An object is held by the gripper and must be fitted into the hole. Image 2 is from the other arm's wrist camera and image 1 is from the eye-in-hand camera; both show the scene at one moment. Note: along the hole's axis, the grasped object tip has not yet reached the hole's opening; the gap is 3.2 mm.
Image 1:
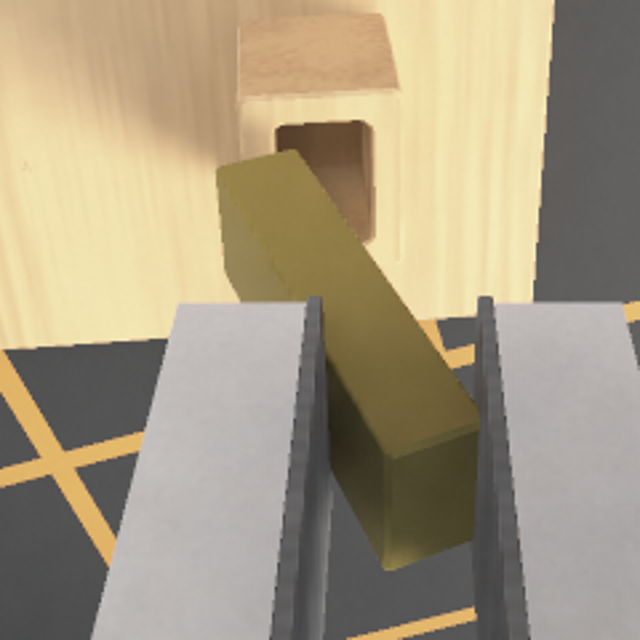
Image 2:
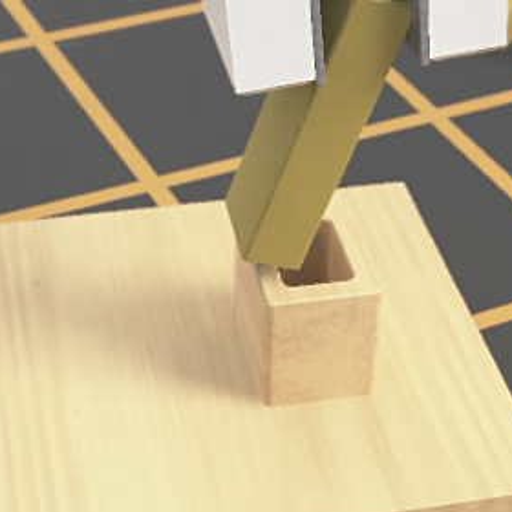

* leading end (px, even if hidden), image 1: [259, 211]
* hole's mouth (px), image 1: [324, 187]
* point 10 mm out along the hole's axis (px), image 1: [330, 247]
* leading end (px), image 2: [260, 236]
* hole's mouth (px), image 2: [307, 250]
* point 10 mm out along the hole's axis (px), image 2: [310, 185]
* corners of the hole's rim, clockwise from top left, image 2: [261, 224], [328, 216], [355, 278], [284, 286]
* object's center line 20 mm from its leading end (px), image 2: [317, 105]
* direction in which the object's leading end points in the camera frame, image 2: [-0.36, 0.71, 0.61]
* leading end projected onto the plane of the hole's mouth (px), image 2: [260, 257]
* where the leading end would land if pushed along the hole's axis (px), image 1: [259, 193]
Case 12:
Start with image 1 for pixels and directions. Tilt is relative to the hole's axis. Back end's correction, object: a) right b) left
b
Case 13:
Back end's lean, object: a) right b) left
a
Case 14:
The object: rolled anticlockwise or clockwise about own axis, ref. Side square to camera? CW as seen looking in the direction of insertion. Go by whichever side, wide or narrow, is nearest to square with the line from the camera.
clockwise
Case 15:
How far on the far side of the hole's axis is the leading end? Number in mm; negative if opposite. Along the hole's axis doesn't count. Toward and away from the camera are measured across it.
0.3
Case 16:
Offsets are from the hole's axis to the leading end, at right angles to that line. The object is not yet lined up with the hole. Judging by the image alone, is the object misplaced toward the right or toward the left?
Toward the left
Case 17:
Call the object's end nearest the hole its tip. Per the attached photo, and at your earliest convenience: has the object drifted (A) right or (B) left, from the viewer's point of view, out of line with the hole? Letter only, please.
B
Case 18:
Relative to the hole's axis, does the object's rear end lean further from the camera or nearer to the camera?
further
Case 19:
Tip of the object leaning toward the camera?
Yes
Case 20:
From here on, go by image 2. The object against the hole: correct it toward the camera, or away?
away
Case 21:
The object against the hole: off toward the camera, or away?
toward the camera
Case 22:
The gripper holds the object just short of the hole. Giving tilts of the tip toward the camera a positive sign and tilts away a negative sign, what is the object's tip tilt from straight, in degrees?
+1.7°
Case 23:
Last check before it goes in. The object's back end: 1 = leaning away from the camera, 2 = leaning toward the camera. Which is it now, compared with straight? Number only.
1
